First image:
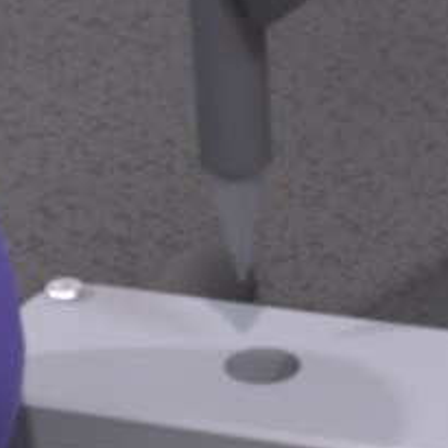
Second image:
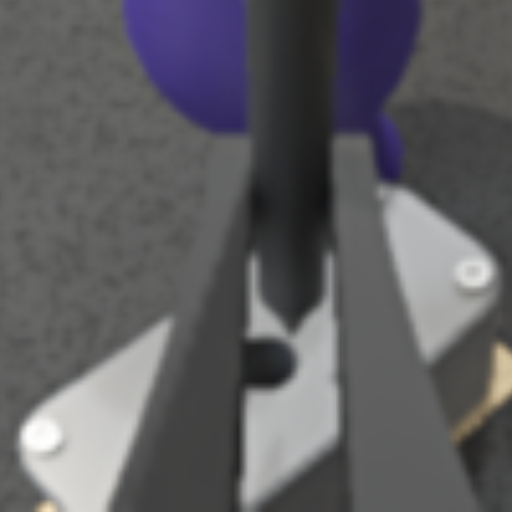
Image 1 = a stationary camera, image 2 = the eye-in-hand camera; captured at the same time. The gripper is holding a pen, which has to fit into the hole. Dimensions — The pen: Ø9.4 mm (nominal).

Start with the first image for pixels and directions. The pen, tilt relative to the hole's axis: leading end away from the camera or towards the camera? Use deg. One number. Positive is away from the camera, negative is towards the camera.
-5
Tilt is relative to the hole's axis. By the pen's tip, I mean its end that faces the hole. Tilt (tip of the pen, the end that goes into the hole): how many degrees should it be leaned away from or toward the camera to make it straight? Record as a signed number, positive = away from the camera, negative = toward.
5°
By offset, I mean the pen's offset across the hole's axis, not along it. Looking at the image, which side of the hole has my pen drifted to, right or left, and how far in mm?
Left, 2.4 mm
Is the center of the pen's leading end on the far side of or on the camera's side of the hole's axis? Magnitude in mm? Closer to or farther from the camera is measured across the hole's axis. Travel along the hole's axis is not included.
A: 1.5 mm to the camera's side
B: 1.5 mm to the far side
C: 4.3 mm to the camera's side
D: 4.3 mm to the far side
D
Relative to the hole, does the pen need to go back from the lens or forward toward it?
Forward toward the lens, 4.3 mm.
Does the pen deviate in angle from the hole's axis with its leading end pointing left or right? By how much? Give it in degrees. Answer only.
Right, 2°
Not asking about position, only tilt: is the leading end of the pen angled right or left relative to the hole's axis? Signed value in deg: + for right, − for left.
2
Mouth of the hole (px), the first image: [262, 365]
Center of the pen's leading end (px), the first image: [242, 279]
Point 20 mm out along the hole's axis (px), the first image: [260, 228]
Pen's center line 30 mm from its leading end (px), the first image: [230, 59]
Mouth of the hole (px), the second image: [264, 363]
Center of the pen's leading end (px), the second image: [292, 335]
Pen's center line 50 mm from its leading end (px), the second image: [292, 169]
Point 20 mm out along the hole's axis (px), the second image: [249, 309]
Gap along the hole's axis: 10.5 mm
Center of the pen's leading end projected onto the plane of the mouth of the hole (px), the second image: [298, 362]
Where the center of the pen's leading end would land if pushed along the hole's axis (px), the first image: [243, 350]
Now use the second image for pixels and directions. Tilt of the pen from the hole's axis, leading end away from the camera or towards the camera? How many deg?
Away, 2°
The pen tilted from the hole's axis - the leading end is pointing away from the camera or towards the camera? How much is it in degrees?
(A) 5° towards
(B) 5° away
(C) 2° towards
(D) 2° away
D
